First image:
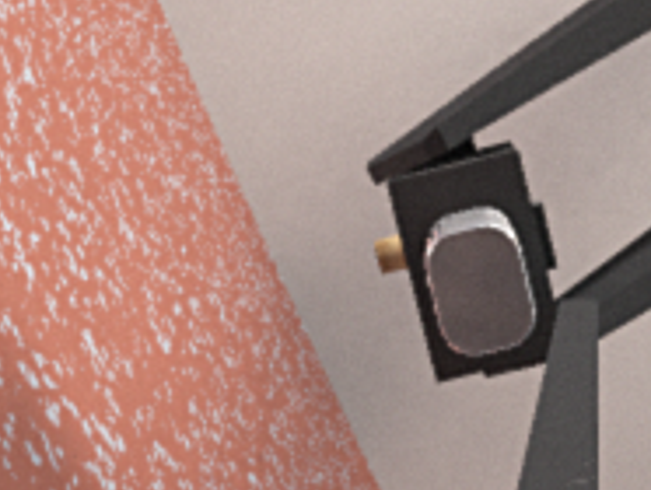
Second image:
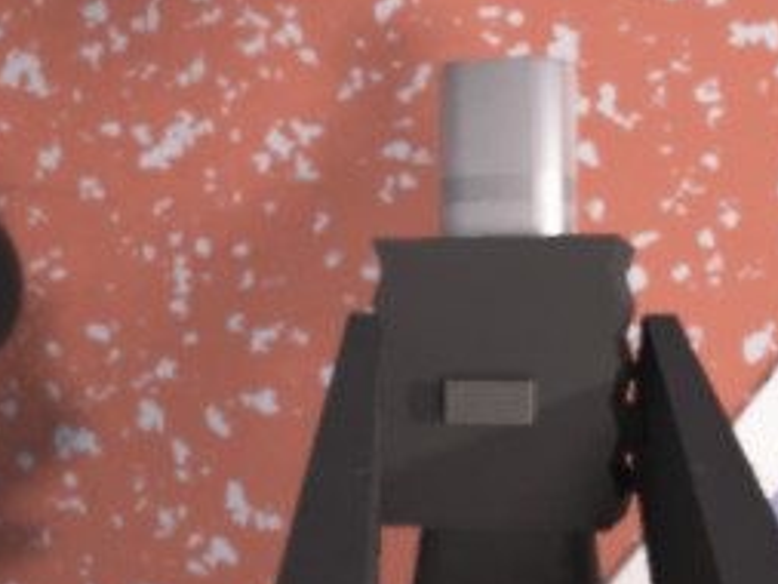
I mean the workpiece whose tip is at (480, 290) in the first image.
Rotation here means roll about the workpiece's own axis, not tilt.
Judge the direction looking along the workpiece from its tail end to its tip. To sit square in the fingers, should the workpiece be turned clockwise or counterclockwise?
clockwise
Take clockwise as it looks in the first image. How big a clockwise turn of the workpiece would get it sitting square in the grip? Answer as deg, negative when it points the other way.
-16
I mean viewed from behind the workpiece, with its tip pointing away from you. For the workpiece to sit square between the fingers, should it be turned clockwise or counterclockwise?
clockwise
